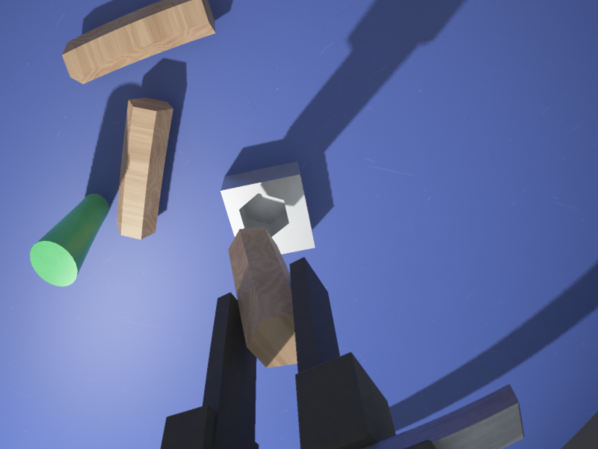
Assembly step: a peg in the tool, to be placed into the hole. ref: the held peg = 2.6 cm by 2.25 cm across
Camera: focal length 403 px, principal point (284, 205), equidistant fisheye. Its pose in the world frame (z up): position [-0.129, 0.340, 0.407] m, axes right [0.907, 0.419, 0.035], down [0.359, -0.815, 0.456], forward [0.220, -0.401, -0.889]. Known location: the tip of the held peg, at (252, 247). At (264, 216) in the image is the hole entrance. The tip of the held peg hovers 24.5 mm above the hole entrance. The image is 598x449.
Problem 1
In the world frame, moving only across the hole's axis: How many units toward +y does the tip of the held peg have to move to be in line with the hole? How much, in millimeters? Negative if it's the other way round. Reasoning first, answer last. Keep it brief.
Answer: Move to the right ≈ 5.6 mm, along [0.93, 0.36, 0.00]
Move away from the viewer ≈ -5.4 mm, along [0.36, -0.93, 0.00]
y: 5.6 × 0.36 + -5.4 × -0.93 = 7.0 mm
=> +7.0
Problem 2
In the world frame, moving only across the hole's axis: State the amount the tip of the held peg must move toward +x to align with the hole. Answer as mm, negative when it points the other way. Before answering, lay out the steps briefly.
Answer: Move to the right ≈ 5.6 mm, along [0.93, 0.36, 0.00]
Move away from the viewer ≈ -5.4 mm, along [0.36, -0.93, 0.00]
x: 5.6 × 0.93 + -5.4 × 0.36 = 3.3 mm
=> +3.3
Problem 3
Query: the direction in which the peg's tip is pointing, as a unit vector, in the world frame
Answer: [-0.10, -0.19, -0.98]
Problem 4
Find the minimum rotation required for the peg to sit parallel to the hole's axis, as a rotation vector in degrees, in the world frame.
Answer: [11, -6, 0]
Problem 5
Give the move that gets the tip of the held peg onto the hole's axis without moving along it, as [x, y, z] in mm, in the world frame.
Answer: [3.3, 7.0, 0.0]
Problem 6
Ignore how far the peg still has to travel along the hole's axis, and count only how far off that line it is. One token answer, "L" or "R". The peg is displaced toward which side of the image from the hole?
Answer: L
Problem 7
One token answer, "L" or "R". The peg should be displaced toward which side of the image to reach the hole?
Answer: R
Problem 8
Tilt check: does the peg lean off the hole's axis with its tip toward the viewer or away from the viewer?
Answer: Away
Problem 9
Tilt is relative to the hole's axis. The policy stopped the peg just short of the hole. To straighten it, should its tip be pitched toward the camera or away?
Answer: Its tip should be pitched toward the camera.
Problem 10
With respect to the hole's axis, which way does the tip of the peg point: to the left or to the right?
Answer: Left
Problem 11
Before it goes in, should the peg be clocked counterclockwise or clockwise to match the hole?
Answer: clockwise
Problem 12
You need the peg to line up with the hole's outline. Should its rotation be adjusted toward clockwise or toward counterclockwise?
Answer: It should be adjusted toward clockwise.
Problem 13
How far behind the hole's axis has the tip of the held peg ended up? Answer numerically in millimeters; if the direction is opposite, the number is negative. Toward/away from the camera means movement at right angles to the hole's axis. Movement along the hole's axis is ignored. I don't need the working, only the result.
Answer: +5.4
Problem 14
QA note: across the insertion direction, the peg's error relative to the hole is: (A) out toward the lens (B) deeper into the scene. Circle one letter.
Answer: B
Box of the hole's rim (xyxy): [239, 194, 288, 237]
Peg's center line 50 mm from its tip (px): (268, 298)
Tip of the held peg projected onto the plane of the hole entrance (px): (254, 224)
